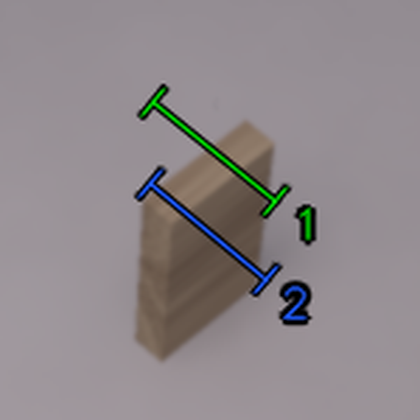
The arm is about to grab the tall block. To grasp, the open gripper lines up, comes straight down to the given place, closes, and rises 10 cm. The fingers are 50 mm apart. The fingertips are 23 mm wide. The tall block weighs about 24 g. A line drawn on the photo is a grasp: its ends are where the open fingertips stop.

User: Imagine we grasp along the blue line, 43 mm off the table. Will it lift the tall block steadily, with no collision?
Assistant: Yes.
